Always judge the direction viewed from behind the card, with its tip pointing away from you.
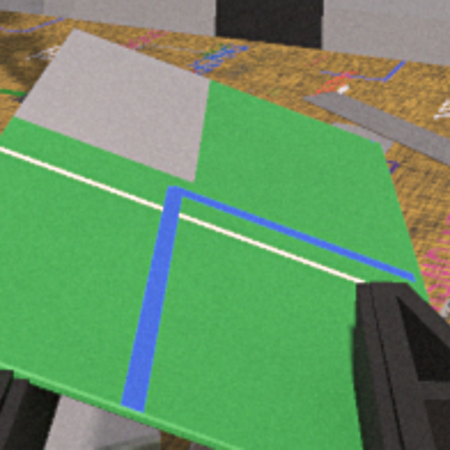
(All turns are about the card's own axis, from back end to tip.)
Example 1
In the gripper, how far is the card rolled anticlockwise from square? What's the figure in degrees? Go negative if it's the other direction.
-20
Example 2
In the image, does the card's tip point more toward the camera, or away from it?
Away
